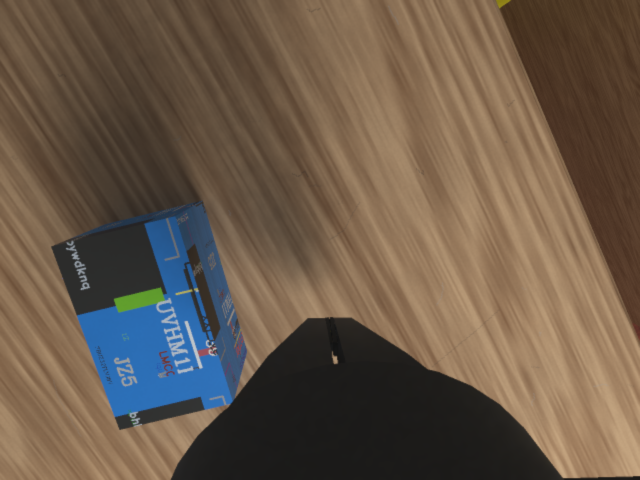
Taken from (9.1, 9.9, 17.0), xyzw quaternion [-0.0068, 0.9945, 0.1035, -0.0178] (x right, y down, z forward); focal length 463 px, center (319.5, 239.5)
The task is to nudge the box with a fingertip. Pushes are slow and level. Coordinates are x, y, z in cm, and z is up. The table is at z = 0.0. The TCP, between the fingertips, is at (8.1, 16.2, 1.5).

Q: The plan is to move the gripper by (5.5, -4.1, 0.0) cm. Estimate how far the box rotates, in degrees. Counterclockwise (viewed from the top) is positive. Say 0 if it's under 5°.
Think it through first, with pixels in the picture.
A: The push goes from (329, 322) to (169, 207).
In the picture, it goes mostly left.
The center of mass is at (164, 307). Projected to the push's height, it's at (167, 303).
The push's line passes above the center of mass.
Pushing left, above the center of mass, turns it counterclockwise.
Answer: 26

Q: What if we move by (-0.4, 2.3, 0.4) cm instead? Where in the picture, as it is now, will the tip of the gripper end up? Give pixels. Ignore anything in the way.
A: (340, 388)
